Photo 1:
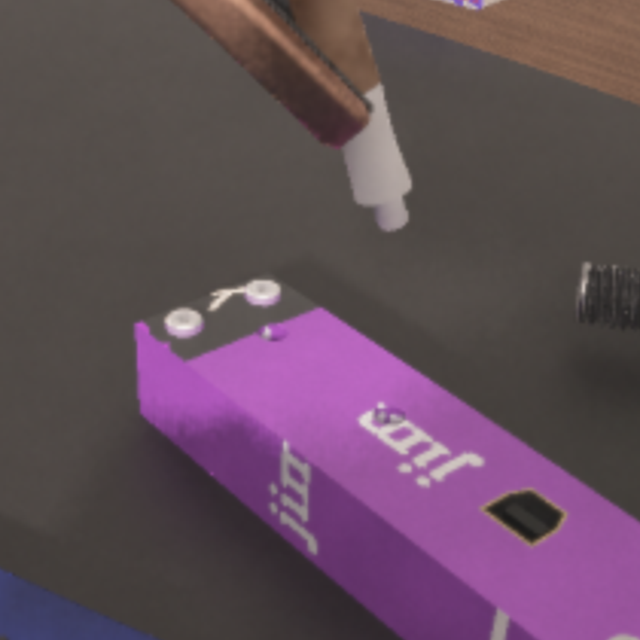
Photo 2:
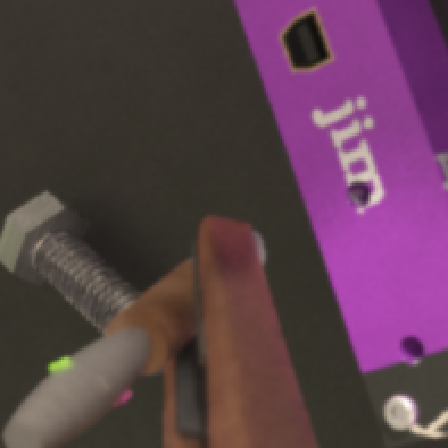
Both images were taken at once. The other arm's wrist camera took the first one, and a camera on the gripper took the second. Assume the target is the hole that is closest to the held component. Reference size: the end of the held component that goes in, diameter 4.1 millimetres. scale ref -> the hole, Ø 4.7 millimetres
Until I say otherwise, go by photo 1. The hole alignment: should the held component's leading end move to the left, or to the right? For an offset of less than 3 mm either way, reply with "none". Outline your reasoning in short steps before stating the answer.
Tip at (394,224), hole at (389,415)
Gap along the axis ≈ 28.8 mm
Pushed straight in, it lands at (378,402)
Its miss has a component of 12.3 px to the left
Scale that way ≈ 7.02 px/mm
Offset = 12.3 / 7.02 = 1.8 mm
Answer: none
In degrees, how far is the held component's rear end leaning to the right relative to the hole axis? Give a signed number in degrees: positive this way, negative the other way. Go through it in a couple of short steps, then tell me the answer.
Tip at (394,224)
30 mm back along its center line: (325,12)
If it were straight, that would be at (412,5)
The difference has a component of 86.3 px to the left
At about 8.36 px/mm, that's 86.3 / 8.36 = 10.3 mm
Its rear end leans asin(10.3 / 30) = 20° that way, so its tip points to the right
Answer: -20
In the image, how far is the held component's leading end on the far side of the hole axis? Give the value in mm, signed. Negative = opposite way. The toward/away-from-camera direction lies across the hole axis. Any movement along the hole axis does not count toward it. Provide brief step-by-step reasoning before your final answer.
Photo 1: tip at (394,224), hole at (389,415)
Photo 2: tip at (250,242), hole at (358,194)
Let g be the gap along the axis, d the offset away from photo 1's camera, and s the offset to the right in photo 1
s ≈ -1.7 mm
In photo 1 it looks 24.9 mm out along the axis: 0.81 g + 0.59 d = 24.9
In photo 2 it looks 3.4 mm across the axis (down is positive): 0.8 d - 0.6 s = 3.4
Solving: g = 28.6 mm, d = 3.0 mm
Answer: 3.0
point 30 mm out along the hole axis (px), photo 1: (407,227)
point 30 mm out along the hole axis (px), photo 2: (242,219)
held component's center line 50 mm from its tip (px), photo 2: (85,387)
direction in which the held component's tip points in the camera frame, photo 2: [0.41, -0.20, 0.89]
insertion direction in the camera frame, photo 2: [0.69, -0.07, 0.72]
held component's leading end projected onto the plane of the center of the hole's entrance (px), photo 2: (361,215)
